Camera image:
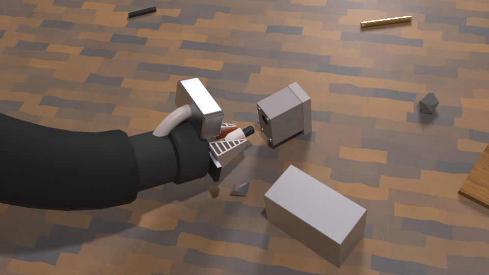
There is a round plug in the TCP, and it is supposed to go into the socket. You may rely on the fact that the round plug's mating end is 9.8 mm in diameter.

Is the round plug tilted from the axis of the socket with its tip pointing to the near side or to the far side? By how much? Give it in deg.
Unclear from this view: somewhere between 9 degrees to the near side and 19 degrees to the far side. I'd look again from closer, or from another side.
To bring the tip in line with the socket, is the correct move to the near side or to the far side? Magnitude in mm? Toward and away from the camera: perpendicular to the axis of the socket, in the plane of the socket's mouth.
Unclear from this view: somewhere between 8.0 mm to the near side and 10.0 mm to the far side. I'd look again from closer, or from another side.
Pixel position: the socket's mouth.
[264, 119]
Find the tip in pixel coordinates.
[253, 128]
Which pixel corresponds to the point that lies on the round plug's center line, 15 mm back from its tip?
[241, 134]
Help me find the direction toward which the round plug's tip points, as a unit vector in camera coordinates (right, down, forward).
[0.85, -0.46, 0.26]
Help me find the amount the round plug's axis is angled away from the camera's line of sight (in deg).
74
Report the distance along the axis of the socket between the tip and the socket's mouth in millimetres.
16.1 mm
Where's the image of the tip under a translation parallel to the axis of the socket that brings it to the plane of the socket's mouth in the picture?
[265, 122]
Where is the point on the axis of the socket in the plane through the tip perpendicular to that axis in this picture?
[252, 126]
